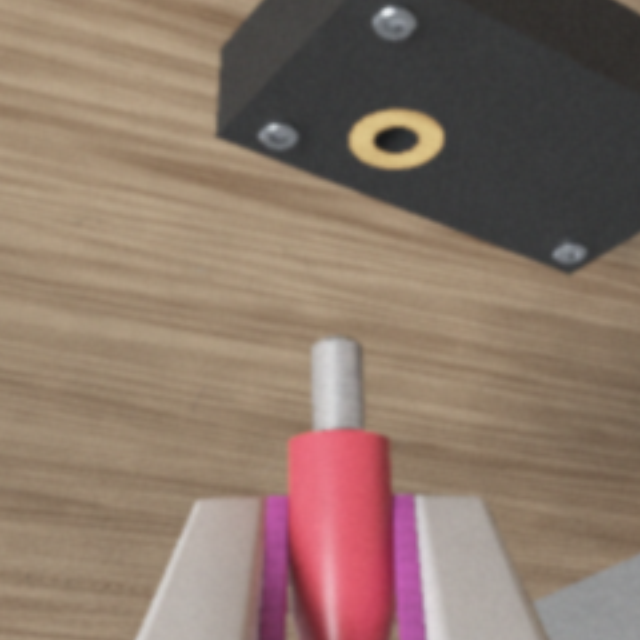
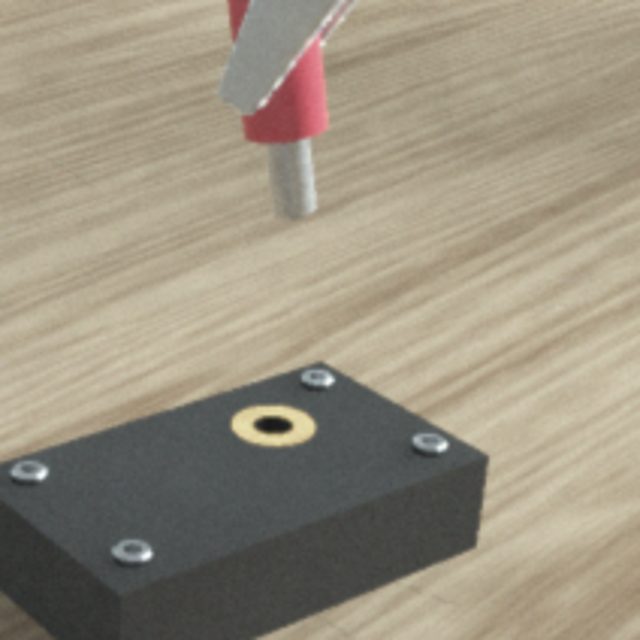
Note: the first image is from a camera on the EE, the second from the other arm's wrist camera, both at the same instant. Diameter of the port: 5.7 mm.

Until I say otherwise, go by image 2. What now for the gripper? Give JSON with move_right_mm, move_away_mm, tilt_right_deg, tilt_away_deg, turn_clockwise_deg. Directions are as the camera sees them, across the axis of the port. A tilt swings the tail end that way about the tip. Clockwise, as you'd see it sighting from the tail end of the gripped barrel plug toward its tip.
{"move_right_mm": -1.2, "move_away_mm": -7.1, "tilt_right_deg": 10, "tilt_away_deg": -2, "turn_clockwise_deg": 0}
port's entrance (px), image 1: (396, 140)
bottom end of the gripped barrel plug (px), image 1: (337, 340)
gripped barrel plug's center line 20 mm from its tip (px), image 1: (341, 530)
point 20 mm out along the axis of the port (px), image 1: (402, 285)
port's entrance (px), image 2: (273, 425)
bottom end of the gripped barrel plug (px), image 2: (295, 215)
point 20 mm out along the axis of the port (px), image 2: (281, 283)
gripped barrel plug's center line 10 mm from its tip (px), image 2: (286, 138)
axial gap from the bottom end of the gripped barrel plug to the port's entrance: 2.64 cm
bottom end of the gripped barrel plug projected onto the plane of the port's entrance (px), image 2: (283, 401)
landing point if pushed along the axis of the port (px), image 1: (336, 143)
